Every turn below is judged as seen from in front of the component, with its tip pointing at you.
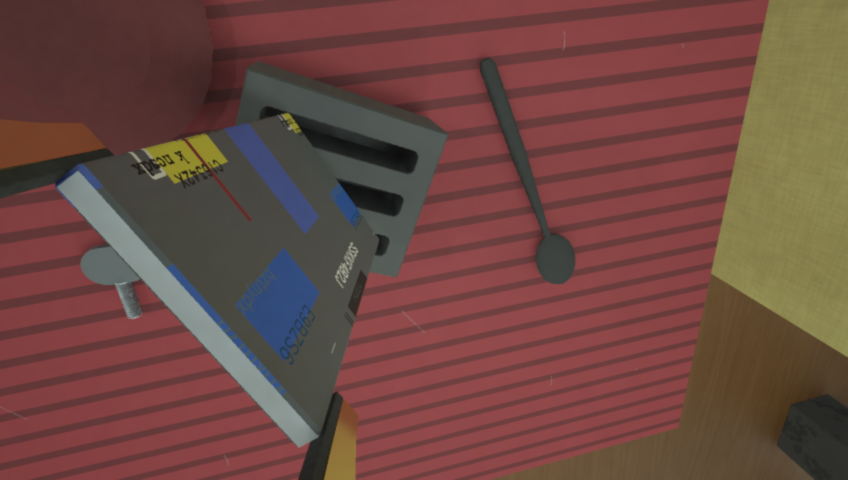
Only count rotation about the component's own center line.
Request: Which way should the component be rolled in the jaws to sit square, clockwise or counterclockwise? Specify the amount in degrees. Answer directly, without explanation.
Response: 3.1 degrees clockwise
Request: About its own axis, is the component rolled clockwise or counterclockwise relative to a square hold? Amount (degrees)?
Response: 3.1 degrees counterclockwise
